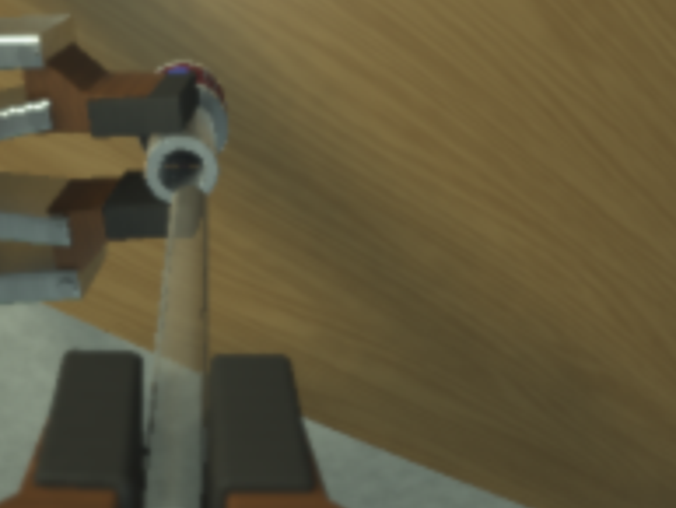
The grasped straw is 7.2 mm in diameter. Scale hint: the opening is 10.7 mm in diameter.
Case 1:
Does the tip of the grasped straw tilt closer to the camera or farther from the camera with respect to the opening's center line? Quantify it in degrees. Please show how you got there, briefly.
Tip at (190, 203)
50 mm back along its center line: (181, 354)
If it were straight, that would be at (190, 344)
The difference has a component of 9.7 px farther from the camera
At about 6.32 px/mm, that's 9.7 / 6.32 = 1.5 mm
Its back end leans asin(1.5 / 50) = 2° that way, so its tip points closer to the camera
Answer: 2° closer

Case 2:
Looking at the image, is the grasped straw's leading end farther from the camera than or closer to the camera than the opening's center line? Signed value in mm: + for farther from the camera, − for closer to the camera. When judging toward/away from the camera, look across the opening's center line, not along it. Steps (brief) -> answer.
Tip at (190, 203), opening at (181, 171)
Gap along the axis ≈ 27.4 mm
Pushed straight in, it lands at (189, 156)
Its miss has a component of 15.2 px closer to the camera
Scale that way ≈ 4.26 px/mm
Offset = 15.2 / 4.26 = 3.6 mm
Answer: -3.6

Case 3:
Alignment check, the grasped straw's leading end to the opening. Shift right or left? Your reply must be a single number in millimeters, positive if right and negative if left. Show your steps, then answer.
Tip at (190, 203), opening at (181, 171)
Gap along the axis ≈ 27.4 mm
Pushed straight in, it lands at (189, 156)
Its miss has a component of 8.0 px right
Scale that way ≈ 4.51 px/mm
Offset = 8.0 / 4.51 = 1.8 mm
Answer: -1.8

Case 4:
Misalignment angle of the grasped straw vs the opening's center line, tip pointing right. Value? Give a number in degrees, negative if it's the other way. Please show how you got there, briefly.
Tip at (190, 203)
50 mm back along its center line: (181, 354)
If it were straight, that would be at (190, 344)
The difference has a component of 9.4 px left
At about 7.52 px/mm, that's 9.4 / 7.52 = 1.3 mm
Its back end leans asin(1.3 / 50) = 1° that way, so its tip points right
Answer: 1

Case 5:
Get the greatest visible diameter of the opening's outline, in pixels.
48

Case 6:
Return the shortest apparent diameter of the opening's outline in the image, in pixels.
45

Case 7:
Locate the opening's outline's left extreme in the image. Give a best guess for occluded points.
(157, 171)

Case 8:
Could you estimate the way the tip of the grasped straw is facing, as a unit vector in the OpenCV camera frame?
[0.04, -0.45, 0.89]
